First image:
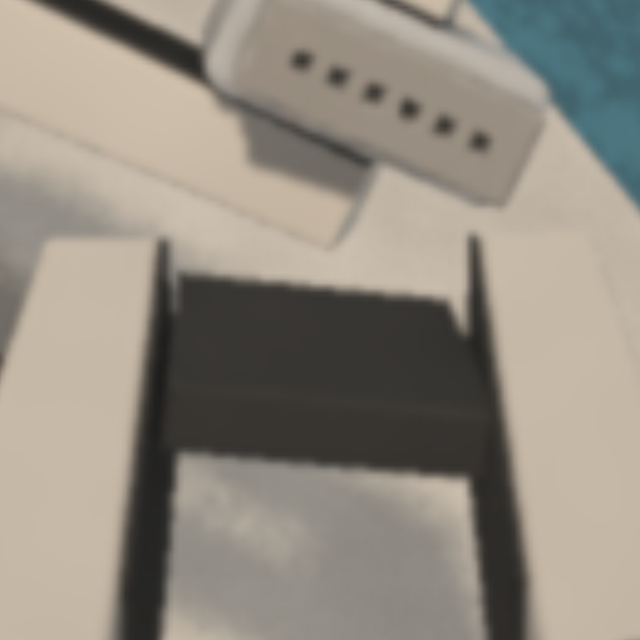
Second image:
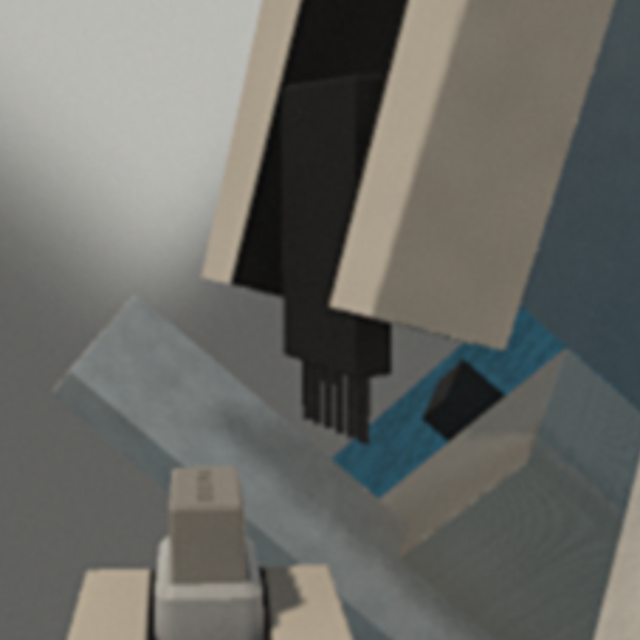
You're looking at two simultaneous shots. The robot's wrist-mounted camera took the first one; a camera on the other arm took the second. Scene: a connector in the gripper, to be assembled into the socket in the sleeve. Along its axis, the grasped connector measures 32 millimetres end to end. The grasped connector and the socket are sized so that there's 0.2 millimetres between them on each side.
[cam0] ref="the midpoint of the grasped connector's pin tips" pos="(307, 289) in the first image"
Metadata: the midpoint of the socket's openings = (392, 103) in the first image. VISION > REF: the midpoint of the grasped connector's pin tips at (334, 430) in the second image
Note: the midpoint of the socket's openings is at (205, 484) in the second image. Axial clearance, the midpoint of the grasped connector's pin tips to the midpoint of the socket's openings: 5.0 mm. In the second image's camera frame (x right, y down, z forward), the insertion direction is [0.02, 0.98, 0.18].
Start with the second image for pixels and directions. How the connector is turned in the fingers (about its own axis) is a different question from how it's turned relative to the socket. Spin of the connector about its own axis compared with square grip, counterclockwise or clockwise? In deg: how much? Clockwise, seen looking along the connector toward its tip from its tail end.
7 deg clockwise
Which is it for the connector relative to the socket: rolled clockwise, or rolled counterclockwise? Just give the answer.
Counterclockwise
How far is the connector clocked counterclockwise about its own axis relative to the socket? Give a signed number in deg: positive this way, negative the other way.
19
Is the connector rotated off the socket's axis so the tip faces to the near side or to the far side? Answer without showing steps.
Far side
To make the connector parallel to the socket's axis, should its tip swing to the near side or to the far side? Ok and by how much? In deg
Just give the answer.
2 deg to the near side
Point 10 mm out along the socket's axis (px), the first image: (409, 130)
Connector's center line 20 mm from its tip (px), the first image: (319, 372)
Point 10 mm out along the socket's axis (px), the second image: (203, 380)
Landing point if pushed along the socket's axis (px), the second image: (334, 482)
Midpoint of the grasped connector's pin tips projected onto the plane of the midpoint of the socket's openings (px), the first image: (301, 270)
